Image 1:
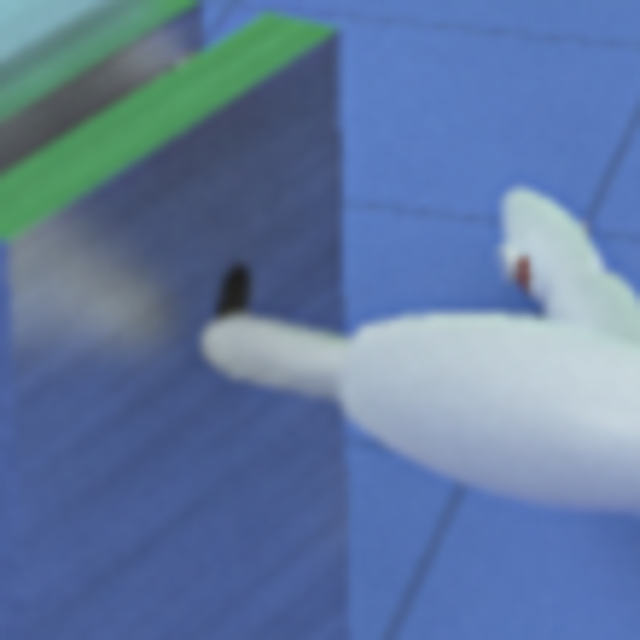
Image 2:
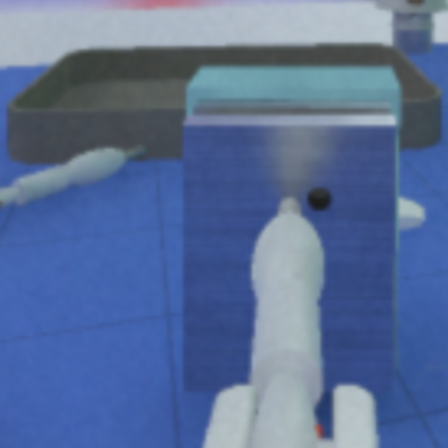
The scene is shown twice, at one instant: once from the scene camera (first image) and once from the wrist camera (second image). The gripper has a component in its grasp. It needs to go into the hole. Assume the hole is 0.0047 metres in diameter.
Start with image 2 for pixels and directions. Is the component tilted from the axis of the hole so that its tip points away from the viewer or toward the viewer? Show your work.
If it were straight, the component would be seen about 24° from end-on
It's seen about 22° from end-on
Its back end leans 24 - 22 = 2° toward the viewer, so its tip points away from the viewer
So: Away

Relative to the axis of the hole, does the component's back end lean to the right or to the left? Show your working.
Tip at (289, 205)
50 mm back along its center line: (286, 366)
If it were straight, that would be at (269, 382)
The difference has a component of 16.4 px to the right
At about 8.0 px/mm, that's 16.4 / 8.0 = 2.0 mm
Its back end leans asin(2.0 / 50) = 2° that way, so its tip points to the left
So: Right

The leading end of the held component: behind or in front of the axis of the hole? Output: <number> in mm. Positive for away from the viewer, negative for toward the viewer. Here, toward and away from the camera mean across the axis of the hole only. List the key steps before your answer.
Image 2: tip at (289, 205), hole at (319, 199)
Image 1: tip at (212, 340), hole at (234, 297)
Let g be the gap along the axis, d the offset away from image 2's camera, and s the offset to the right in image 2
s ≈ -5.9 mm
In image 2 it looks 1.1 mm out along the axis: 0.4 g + 0.91 d + 0.05 s = 1.1
In image 1 it looks -0.8 mm out along the axis: 0.88 g + 0.21 d + 0.42 s = -0.8
Solving: g = 1.7 mm, d = 0.8 mm
So: 0.8
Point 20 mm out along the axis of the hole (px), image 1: (494, 368)
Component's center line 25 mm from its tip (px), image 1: (553, 414)
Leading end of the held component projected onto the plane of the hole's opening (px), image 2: (289, 201)
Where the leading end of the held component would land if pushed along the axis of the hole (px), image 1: (190, 334)

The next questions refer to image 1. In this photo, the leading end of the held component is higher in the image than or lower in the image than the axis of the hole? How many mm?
Lower, 3.3 mm

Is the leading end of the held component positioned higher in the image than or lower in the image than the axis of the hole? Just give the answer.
Lower
